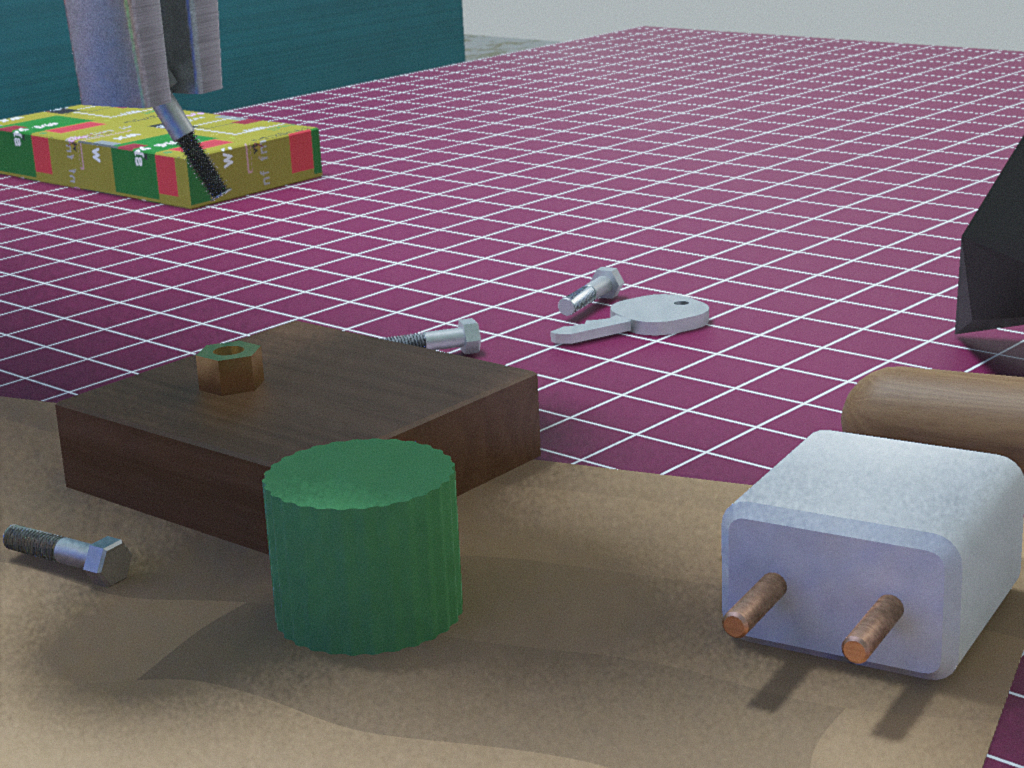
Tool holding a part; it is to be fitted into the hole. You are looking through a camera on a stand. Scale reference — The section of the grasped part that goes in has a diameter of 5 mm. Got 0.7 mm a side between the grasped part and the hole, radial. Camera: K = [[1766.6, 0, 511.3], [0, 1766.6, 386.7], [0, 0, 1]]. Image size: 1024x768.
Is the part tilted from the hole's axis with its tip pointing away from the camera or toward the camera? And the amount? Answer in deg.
13° toward

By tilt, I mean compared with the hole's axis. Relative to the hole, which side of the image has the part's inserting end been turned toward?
Right

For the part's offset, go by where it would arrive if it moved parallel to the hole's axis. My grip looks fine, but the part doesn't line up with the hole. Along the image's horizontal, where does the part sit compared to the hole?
To the right of it.
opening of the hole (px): [228, 350]
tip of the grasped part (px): [221, 195]
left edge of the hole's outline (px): [212, 352]
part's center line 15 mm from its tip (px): [180, 130]
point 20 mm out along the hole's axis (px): [219, 256]
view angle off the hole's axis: 73°
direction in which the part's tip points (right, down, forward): [0.51, 0.85, 0.16]
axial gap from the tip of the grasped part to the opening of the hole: 0.0327 m
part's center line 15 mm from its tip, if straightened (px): [214, 121]
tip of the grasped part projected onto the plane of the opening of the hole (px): [236, 351]
